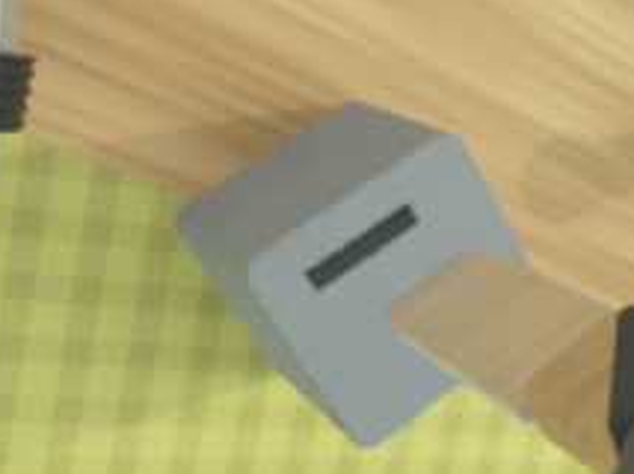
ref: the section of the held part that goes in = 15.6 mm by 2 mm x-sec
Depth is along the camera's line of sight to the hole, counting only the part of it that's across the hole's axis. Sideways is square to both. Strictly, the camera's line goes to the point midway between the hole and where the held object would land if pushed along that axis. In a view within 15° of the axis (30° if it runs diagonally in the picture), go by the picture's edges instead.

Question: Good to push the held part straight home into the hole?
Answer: Yes. It's lined up and straight, so push it straight in.

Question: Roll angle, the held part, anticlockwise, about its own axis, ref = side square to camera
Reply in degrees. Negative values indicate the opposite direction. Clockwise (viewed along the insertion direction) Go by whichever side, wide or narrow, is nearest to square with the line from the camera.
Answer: -27
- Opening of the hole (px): [363, 247]
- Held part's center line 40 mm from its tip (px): [592, 377]
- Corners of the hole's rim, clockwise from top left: [303, 273], [407, 202], [419, 223], [317, 293]
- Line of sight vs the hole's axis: 25°
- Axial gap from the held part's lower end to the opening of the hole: 20.0 mm
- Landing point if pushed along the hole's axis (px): [364, 246]
